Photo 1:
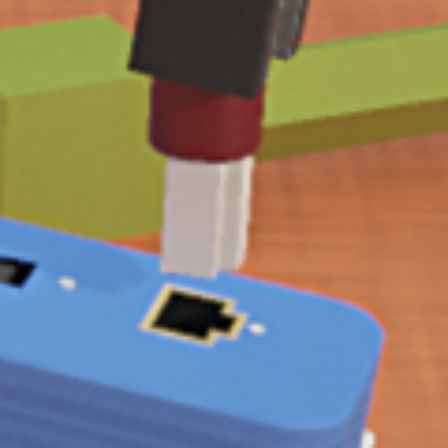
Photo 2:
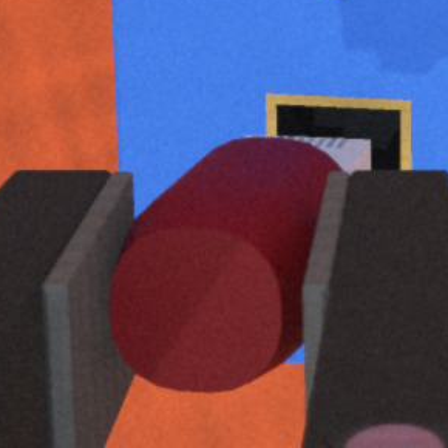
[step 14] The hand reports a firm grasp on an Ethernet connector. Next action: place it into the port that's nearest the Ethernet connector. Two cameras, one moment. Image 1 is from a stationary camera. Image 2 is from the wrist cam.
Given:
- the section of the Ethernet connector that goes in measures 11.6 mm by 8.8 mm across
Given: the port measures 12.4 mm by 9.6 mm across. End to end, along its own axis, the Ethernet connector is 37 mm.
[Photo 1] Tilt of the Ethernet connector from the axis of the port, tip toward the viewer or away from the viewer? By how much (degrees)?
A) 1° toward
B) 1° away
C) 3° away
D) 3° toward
D
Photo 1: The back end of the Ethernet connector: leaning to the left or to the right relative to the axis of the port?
left
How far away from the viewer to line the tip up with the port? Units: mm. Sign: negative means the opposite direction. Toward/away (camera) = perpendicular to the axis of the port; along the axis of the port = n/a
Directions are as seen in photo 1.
1.0
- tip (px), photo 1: [197, 260]
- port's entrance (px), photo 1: [188, 315]
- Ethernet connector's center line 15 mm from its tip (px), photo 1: [204, 144]
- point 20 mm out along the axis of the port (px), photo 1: [214, 167]
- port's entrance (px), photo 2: [338, 143]
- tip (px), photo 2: [309, 171]
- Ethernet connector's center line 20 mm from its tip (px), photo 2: [256, 235]
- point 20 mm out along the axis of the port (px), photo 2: [285, 223]
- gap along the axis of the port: 7.9 mm
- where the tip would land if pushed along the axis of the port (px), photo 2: [328, 142]
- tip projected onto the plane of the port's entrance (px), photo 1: [186, 318]
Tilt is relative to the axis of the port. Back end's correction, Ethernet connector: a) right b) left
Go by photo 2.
b
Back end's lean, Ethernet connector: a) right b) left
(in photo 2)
a
